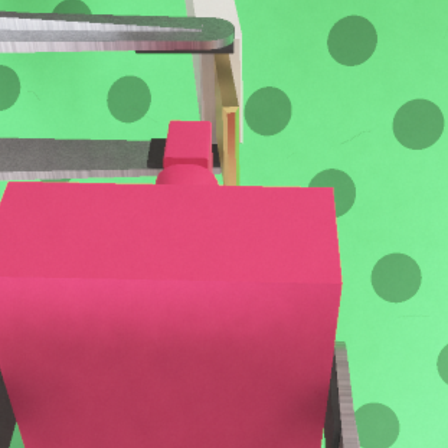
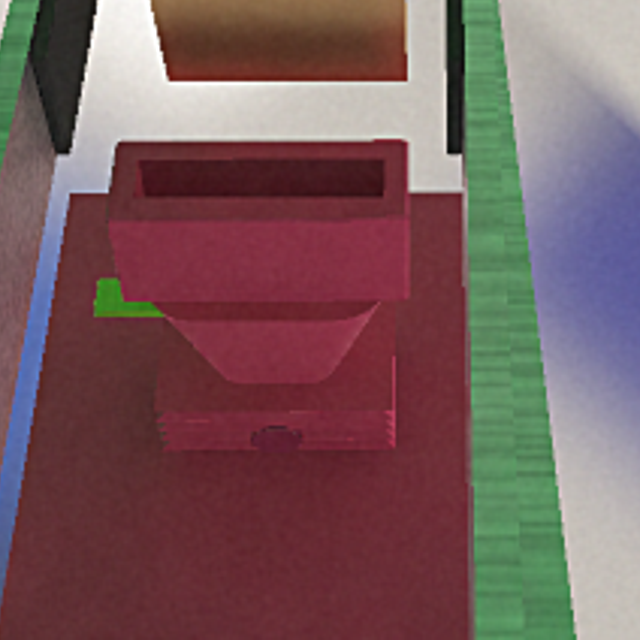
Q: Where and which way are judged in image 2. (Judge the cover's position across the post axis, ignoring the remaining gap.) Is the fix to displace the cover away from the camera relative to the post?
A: Yes
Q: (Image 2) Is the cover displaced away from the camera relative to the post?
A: No
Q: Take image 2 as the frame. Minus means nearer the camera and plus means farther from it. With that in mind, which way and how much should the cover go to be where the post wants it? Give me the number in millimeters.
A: +9.2 mm
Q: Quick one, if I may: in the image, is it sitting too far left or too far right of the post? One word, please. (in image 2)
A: left
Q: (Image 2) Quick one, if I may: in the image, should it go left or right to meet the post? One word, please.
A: right
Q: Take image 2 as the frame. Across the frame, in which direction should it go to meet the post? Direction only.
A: right
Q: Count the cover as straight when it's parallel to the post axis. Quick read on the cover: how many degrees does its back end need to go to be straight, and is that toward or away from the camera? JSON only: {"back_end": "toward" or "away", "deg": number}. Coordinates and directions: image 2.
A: {"back_end": "away", "deg": 7}
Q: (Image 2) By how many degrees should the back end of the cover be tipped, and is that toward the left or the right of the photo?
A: 2°, toward the right.
